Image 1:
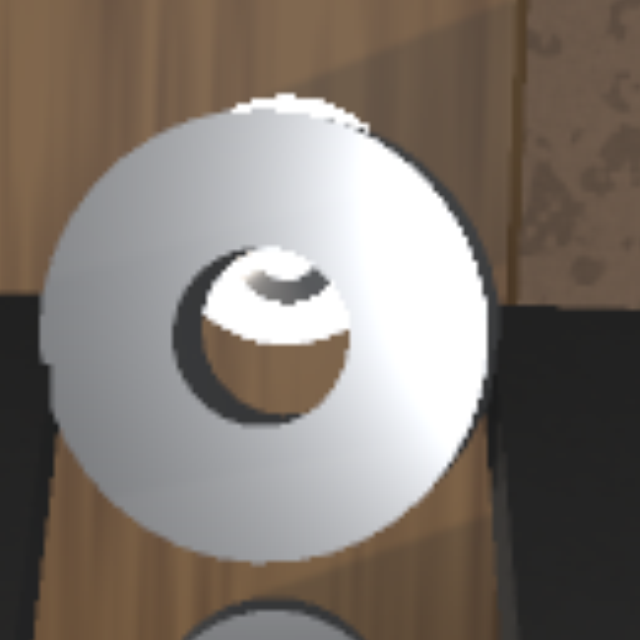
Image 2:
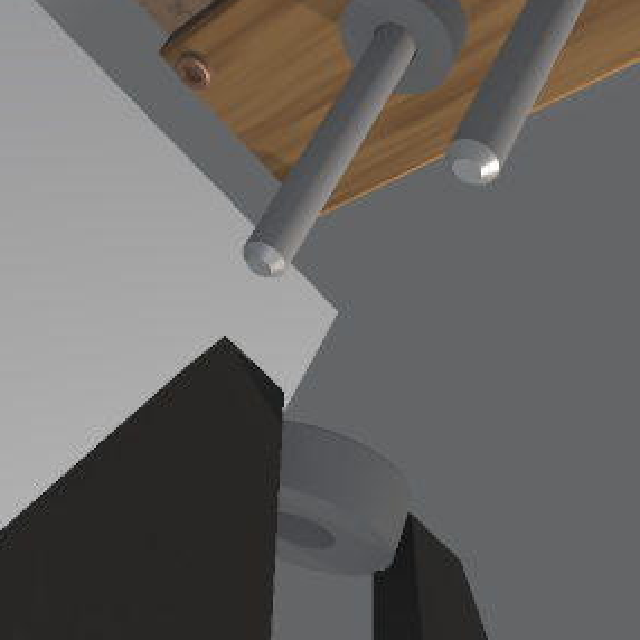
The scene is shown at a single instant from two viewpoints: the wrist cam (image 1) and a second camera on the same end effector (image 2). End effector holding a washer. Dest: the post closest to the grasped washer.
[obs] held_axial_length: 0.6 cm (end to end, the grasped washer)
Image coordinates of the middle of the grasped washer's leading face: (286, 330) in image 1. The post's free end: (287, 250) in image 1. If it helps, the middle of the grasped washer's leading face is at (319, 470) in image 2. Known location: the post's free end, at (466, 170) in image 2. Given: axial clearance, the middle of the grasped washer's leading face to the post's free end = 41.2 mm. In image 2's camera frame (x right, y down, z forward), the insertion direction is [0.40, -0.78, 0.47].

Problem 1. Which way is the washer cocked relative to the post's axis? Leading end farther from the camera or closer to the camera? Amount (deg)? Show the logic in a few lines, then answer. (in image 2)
If it were straight, the washer would be seen about 60° from end-on
It's seen about 66° from end-on
Its tail end leans 66 - 60 = 6° farther from the camera, so its leading end points closer to the camera
Answer: Closer, 6°

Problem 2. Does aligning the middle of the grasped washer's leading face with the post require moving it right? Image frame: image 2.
No

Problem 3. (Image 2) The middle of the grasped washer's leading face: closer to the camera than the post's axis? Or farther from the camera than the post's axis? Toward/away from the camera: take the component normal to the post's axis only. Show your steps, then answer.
Leading end at (319, 470), post at (466, 170)
Gap along the axis ≈ 41.2 mm
Pushed straight on, it lands at (477, 167)
Its miss has a component of 7.9 px closer to the camera
Scale that way ≈ 6.89 px/mm
Offset = 7.9 / 6.89 = 1.1 mm
Answer: Closer

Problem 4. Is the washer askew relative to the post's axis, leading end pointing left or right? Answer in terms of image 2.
Left

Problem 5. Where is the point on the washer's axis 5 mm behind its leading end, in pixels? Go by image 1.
(265, 335)

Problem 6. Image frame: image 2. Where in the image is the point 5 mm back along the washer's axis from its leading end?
(302, 518)

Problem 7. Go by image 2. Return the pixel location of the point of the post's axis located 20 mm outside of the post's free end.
(396, 305)

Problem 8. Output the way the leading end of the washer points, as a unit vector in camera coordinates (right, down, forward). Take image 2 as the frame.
[0.30, -0.87, 0.38]

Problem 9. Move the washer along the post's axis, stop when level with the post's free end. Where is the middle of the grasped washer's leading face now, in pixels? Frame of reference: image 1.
(284, 275)
